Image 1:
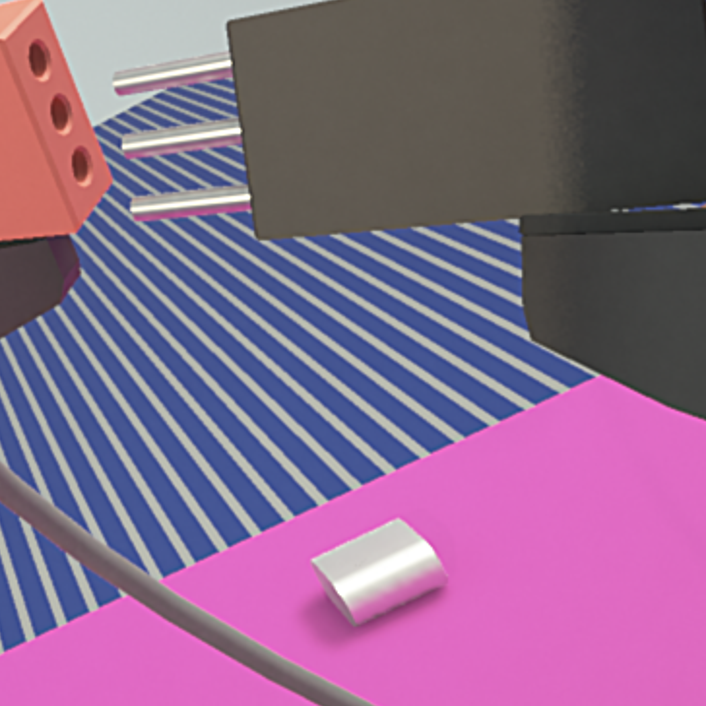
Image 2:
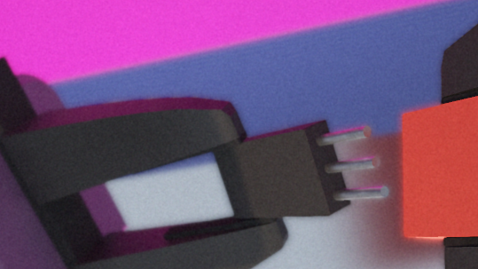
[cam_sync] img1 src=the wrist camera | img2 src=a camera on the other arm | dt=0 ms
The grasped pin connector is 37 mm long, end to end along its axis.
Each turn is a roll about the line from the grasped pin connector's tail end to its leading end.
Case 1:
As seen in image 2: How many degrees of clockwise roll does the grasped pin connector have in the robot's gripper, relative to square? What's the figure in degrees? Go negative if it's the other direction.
10
